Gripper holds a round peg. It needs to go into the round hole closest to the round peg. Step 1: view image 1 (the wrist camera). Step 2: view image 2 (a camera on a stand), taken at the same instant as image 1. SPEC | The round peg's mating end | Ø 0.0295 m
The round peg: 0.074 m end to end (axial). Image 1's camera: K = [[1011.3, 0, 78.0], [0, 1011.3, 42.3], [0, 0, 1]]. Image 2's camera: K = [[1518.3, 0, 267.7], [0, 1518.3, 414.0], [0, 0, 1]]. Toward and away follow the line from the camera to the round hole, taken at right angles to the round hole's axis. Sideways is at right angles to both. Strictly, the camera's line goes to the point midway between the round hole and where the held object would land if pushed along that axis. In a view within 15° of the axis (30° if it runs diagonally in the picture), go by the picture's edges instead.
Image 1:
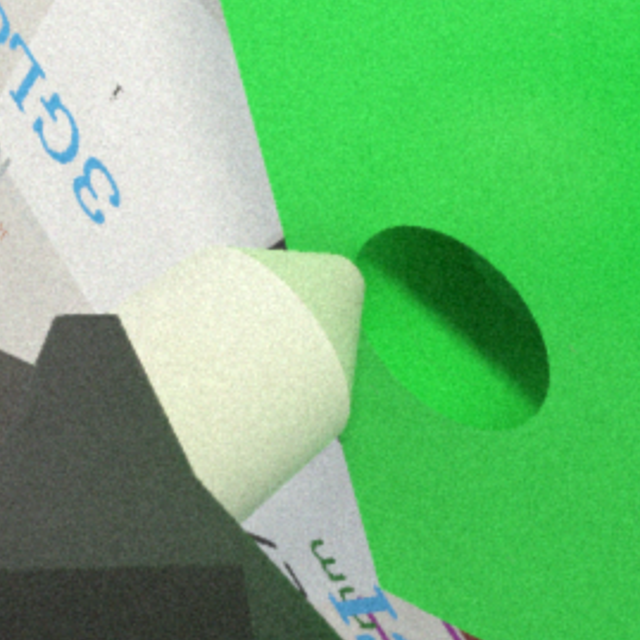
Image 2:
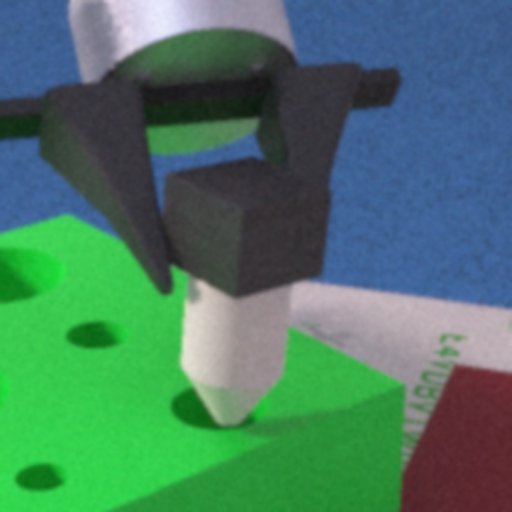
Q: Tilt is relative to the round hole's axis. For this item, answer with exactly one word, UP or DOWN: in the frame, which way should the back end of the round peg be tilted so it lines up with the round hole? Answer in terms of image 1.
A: UP
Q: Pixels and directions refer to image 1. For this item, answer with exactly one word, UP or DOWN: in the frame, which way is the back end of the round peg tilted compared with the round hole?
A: DOWN
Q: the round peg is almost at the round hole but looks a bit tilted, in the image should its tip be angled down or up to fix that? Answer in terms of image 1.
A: its tip should be angled down.
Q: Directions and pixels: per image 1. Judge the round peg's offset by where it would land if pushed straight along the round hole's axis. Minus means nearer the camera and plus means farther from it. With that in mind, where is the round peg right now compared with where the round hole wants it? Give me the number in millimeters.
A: +6.2 mm
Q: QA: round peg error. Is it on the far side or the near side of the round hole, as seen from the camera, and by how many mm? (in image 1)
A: Far side, 6.2 mm
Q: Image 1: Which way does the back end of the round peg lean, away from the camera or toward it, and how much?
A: Away from the camera, 4 degrees.
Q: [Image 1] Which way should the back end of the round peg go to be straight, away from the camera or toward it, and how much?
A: Toward the camera, 4 degrees.
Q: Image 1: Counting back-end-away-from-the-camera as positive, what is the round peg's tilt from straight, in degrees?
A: 4 degrees
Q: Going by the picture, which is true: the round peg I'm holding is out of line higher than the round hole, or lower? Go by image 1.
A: higher
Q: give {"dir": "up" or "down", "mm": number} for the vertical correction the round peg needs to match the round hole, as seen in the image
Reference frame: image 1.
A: {"dir": "down", "mm": 12.9}
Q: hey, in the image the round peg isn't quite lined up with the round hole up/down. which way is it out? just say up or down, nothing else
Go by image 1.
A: up
